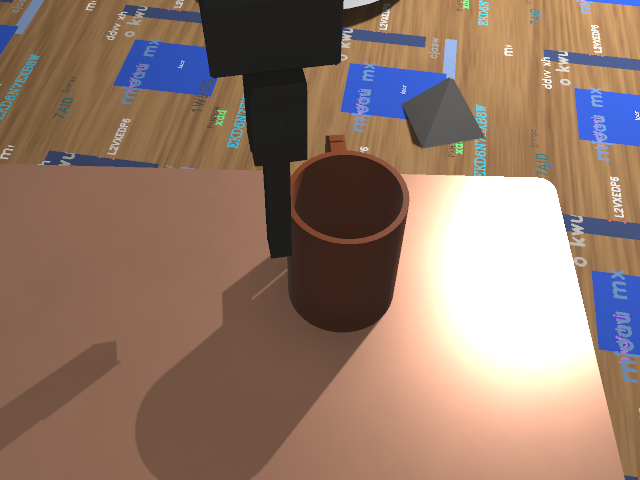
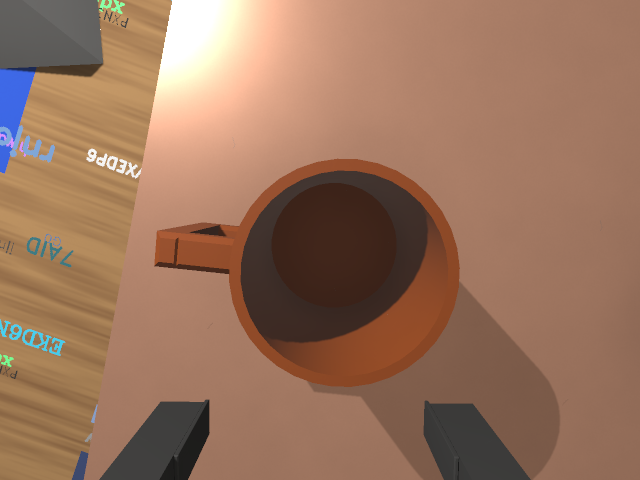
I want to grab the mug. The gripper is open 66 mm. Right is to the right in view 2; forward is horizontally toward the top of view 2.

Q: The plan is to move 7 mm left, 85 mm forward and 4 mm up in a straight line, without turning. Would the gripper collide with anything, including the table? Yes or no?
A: No
